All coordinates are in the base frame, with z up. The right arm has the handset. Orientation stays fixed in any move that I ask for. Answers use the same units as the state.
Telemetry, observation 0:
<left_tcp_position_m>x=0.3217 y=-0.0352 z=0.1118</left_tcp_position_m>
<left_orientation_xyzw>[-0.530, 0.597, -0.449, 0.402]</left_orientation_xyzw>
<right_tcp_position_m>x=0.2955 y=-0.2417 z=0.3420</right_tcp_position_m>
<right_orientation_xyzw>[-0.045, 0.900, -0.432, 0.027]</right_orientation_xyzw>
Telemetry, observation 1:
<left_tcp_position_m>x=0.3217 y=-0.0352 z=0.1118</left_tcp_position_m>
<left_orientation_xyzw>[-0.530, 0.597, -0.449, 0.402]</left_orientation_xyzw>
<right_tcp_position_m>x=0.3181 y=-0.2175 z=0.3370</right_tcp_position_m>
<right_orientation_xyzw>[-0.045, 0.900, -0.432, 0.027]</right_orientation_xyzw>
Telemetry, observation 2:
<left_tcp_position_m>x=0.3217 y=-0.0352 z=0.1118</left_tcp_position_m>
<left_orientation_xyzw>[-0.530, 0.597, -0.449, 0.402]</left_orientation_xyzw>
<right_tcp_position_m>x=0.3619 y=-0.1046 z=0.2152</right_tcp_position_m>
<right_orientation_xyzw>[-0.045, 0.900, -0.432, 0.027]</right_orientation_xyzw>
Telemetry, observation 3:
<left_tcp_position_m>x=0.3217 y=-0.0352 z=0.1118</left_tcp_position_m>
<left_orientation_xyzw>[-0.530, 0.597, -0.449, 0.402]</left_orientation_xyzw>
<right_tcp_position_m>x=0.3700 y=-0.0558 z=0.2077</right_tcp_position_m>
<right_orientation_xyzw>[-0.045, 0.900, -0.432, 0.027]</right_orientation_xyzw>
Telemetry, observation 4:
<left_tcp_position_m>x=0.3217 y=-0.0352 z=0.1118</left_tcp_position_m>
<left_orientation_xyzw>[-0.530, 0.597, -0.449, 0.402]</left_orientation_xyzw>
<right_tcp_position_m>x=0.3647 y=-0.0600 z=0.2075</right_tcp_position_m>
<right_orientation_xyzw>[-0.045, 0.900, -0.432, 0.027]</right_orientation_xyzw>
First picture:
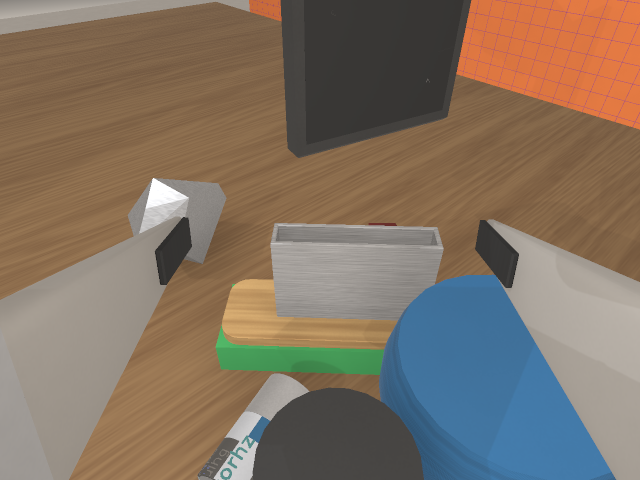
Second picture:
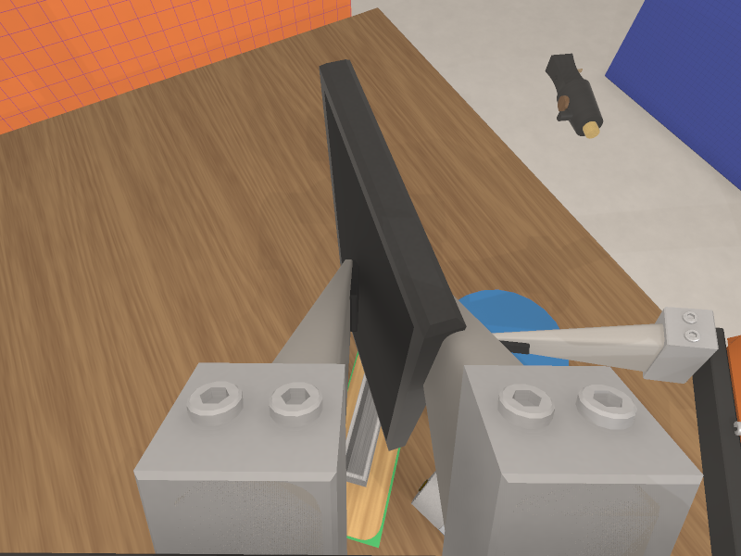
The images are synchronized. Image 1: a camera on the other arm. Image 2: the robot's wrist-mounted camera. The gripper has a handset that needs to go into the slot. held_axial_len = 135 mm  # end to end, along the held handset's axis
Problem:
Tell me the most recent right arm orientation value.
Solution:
[-0.045, 0.900, -0.432, 0.027]
